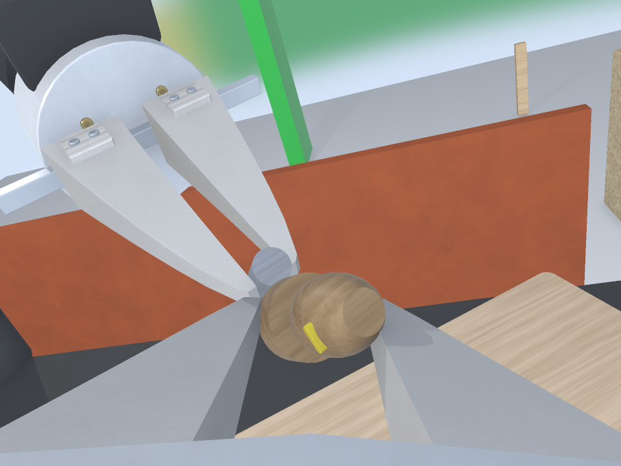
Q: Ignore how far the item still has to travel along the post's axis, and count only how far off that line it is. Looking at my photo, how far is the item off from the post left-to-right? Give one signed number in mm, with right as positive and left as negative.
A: +6.8 mm

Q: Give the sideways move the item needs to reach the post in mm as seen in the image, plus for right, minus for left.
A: -6.8 mm

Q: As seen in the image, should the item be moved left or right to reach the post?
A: Left

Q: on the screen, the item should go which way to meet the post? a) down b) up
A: b

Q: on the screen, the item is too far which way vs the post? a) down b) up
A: a

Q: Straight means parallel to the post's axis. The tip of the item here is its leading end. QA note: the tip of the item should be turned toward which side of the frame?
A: Right

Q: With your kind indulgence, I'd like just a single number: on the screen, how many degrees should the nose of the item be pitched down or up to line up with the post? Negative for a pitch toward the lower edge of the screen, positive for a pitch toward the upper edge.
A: -6°
